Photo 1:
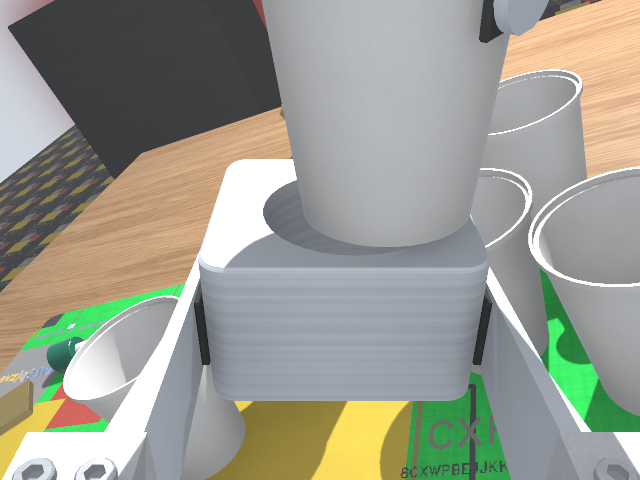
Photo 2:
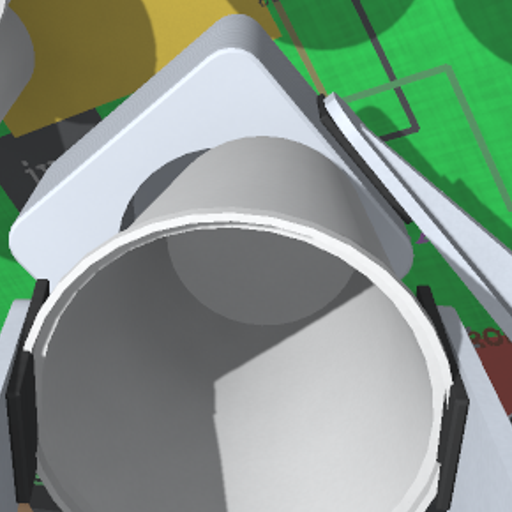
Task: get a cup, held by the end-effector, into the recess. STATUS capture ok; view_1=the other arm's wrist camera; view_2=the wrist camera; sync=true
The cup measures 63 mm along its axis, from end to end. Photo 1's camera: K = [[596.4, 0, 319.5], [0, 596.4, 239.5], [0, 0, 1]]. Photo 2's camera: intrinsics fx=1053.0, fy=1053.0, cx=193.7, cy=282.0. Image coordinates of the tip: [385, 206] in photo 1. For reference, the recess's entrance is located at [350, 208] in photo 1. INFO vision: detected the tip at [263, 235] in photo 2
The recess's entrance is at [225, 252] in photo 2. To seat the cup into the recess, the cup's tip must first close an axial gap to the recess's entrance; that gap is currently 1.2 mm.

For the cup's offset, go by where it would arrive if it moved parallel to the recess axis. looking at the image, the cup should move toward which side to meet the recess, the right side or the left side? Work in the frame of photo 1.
the left side
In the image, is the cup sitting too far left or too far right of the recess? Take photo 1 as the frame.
Right
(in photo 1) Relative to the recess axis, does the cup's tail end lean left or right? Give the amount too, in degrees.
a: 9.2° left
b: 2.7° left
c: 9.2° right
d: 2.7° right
b
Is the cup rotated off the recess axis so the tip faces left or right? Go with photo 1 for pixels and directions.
Right
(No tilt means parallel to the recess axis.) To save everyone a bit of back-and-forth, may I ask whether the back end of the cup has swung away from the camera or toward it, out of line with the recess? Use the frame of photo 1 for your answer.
Away
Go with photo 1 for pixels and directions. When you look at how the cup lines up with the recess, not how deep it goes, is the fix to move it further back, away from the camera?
Yes
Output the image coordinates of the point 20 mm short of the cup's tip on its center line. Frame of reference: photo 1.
[386, 118]
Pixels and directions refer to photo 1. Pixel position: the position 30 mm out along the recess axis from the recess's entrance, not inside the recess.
[354, 74]
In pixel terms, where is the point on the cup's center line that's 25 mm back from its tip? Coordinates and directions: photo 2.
[253, 293]
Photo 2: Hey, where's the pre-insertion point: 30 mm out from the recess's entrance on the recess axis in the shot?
[219, 325]
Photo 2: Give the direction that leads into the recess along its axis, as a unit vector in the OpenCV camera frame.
[0.06, -0.40, 0.91]
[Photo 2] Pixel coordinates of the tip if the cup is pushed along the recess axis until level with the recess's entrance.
[263, 233]
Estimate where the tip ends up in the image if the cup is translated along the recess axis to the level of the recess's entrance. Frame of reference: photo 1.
[385, 211]
